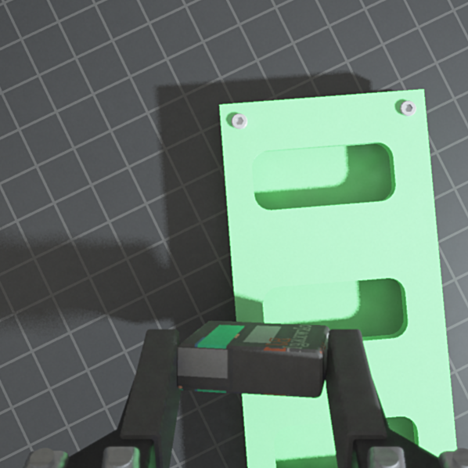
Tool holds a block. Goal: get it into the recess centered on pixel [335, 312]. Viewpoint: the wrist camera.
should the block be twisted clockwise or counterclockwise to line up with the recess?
counterclockwise
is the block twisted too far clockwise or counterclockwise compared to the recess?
clockwise
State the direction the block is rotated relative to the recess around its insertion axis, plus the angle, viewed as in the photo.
clockwise, 4.7°
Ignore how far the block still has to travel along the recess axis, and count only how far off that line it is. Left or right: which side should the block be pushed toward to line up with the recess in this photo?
right
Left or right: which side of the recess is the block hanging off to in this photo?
left
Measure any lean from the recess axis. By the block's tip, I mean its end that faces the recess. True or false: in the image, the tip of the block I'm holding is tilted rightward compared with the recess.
True
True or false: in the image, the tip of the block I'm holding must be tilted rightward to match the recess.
False
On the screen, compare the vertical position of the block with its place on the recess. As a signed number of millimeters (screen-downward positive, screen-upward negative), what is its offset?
+7.6 mm
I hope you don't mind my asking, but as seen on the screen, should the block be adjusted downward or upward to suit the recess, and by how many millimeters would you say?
Upward, 7.6 mm
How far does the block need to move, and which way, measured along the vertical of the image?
7.6 mm toward the top
